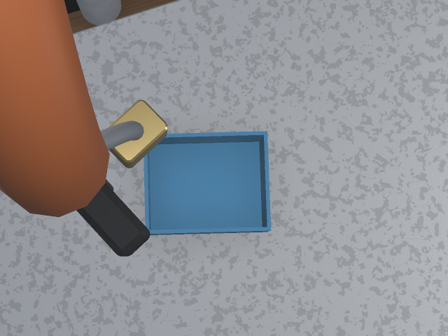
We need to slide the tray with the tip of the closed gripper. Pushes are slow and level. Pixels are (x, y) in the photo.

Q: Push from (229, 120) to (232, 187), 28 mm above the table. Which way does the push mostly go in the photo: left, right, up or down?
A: down

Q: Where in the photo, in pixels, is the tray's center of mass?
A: (205, 185)

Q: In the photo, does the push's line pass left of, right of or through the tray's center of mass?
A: Right of it

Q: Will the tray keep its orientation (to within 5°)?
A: No
